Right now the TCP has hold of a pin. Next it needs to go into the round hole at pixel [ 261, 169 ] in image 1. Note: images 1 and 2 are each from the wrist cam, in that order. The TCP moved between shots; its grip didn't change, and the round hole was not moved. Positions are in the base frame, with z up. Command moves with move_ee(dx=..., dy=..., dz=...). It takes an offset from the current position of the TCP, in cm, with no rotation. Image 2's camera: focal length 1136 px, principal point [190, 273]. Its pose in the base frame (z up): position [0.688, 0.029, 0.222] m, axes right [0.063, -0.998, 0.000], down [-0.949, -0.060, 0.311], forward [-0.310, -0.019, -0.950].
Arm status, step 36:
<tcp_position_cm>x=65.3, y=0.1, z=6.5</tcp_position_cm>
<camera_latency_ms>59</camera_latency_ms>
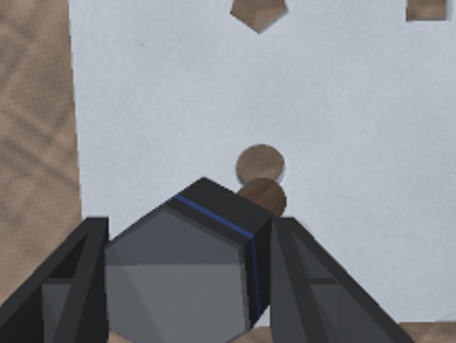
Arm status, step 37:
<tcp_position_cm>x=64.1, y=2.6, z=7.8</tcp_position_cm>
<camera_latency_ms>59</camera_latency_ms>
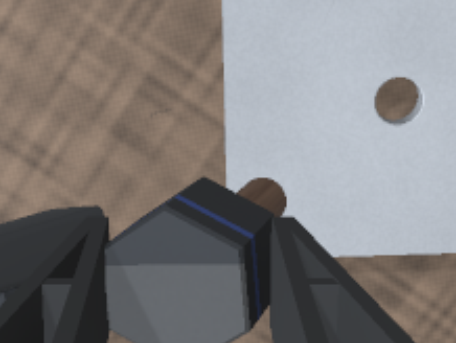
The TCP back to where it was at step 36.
move_ee(dx=1.2, dy=-2.5, dz=-1.3)
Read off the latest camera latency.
59 ms
